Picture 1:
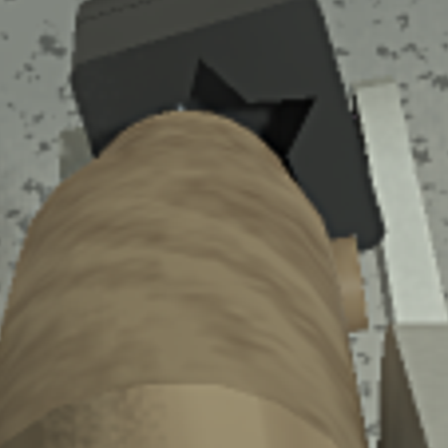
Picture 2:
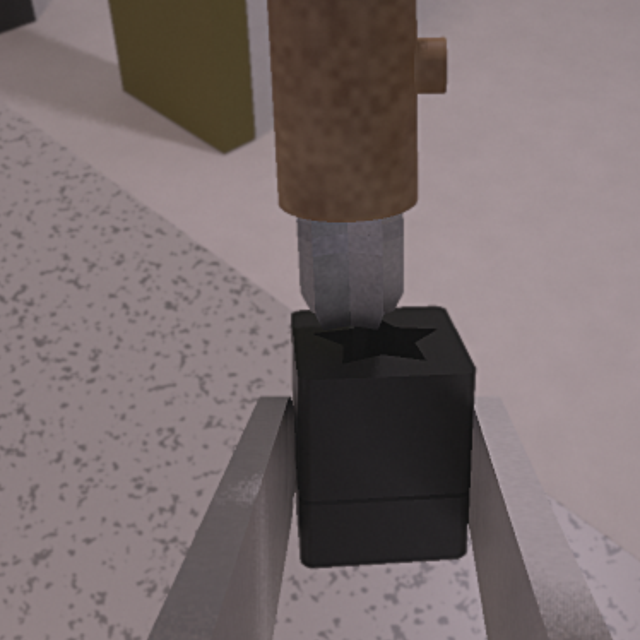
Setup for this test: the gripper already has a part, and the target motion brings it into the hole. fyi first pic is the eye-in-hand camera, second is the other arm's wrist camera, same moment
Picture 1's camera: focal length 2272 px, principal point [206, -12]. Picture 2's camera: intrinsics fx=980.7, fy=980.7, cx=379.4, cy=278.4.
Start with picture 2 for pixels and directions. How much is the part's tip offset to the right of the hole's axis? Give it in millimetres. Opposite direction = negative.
-3.0
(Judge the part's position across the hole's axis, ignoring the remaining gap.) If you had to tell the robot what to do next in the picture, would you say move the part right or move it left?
I'd say move it right.
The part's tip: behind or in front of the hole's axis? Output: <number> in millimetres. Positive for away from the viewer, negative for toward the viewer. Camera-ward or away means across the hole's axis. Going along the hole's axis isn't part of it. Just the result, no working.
-0.2
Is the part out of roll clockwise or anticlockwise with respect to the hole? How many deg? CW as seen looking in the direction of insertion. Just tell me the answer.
8 deg clockwise
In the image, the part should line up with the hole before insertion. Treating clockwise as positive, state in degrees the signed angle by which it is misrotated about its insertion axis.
+8°
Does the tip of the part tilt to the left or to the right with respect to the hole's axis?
right
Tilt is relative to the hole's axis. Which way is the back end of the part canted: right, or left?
It's canted left.
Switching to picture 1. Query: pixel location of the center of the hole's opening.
[229, 156]
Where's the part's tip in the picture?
[191, 177]
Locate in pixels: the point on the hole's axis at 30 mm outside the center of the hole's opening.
[251, 286]
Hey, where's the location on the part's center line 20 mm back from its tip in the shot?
[190, 265]
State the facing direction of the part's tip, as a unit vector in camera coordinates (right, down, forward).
[0.00, -0.20, 0.98]
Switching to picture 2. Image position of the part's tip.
[352, 316]
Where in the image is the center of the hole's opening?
[377, 339]
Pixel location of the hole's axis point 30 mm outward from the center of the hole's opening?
[381, 77]
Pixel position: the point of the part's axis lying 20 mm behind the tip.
[346, 143]
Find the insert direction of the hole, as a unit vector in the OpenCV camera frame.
[-0.01, 0.94, 0.34]
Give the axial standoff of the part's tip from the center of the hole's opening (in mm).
3.0
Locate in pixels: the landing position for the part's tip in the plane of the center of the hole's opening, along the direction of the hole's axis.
[351, 340]
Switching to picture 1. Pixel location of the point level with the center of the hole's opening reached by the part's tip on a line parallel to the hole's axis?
[190, 166]
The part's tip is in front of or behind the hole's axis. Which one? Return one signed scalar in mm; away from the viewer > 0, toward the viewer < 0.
0.4
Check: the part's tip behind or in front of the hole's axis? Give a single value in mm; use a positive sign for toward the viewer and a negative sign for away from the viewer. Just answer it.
-0.4
